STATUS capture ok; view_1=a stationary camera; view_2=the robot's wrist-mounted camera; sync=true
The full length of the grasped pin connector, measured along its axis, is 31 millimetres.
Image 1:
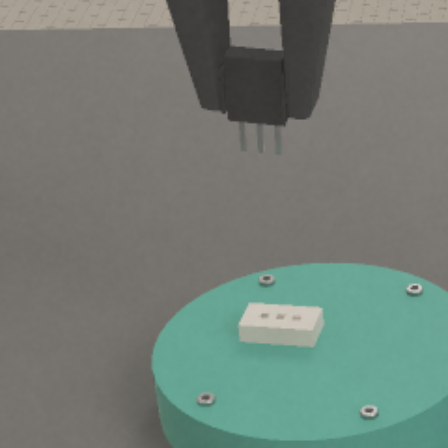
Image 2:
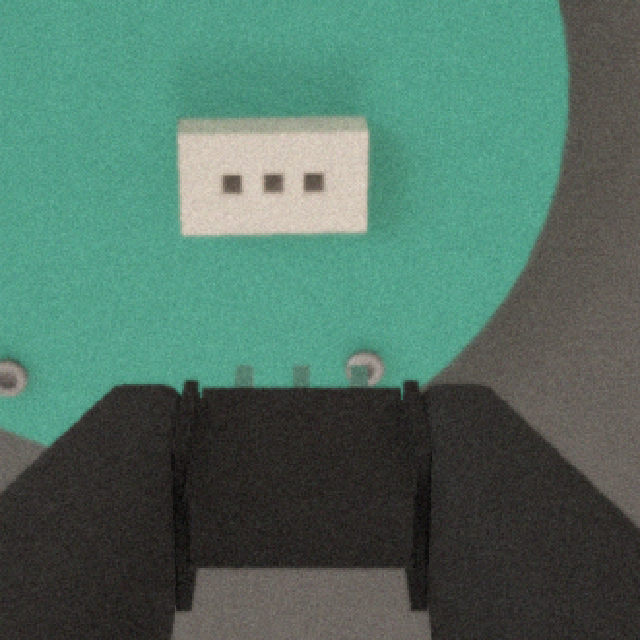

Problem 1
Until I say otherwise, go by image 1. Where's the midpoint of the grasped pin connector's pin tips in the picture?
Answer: (261,151)

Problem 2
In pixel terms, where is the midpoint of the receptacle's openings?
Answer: (280,316)

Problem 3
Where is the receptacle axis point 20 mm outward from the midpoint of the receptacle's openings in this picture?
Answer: (274,258)

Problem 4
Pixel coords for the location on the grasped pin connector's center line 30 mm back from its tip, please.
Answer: (255,57)

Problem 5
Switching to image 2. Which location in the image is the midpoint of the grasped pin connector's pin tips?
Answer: (301,372)

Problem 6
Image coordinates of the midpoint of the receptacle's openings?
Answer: (274,184)

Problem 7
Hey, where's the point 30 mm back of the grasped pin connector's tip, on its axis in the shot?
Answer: (301,524)

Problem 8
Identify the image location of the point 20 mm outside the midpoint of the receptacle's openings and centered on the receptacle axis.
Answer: (282,244)

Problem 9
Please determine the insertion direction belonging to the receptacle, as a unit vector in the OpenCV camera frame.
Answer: [-0.06, -0.48, 0.88]

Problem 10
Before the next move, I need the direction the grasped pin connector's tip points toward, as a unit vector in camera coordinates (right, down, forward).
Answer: [0.00, -0.39, 0.92]

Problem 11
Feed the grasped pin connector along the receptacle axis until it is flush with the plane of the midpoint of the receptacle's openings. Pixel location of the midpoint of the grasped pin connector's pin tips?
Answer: (273,165)

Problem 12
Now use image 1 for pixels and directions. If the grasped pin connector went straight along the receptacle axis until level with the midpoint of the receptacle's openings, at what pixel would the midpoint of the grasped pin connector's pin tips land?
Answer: (278,320)

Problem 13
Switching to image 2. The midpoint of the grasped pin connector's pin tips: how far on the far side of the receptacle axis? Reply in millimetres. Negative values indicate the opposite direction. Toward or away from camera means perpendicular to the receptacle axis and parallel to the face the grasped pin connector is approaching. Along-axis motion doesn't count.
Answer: -2

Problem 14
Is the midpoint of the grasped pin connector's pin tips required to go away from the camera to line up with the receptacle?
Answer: Yes

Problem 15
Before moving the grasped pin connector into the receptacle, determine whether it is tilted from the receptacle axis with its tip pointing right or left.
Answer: Right

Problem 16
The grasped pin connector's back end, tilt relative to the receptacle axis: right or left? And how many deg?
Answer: Left, 3°

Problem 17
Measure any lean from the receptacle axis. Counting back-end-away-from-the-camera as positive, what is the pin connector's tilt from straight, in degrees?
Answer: -6 degrees

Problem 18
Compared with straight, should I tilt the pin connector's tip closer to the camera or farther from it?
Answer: Closer to the camera.
